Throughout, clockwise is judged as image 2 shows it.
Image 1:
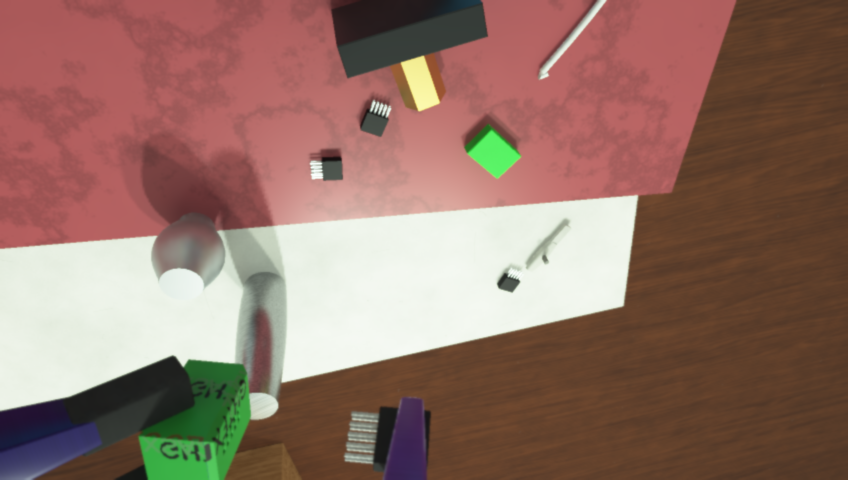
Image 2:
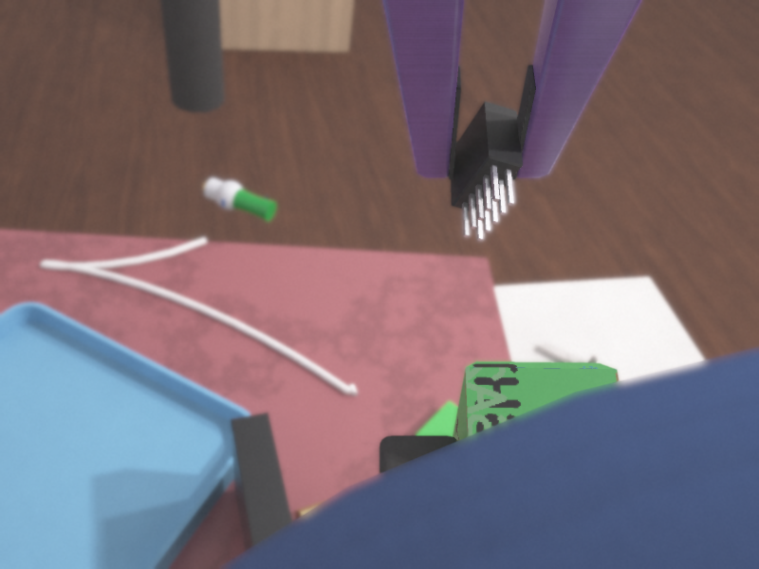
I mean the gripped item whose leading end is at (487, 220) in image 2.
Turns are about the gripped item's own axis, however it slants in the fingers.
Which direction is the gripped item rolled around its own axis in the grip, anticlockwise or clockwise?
clockwise
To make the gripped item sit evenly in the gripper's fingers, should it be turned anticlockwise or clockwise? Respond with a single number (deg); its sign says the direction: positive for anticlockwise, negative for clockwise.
22.0
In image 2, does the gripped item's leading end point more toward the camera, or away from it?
toward
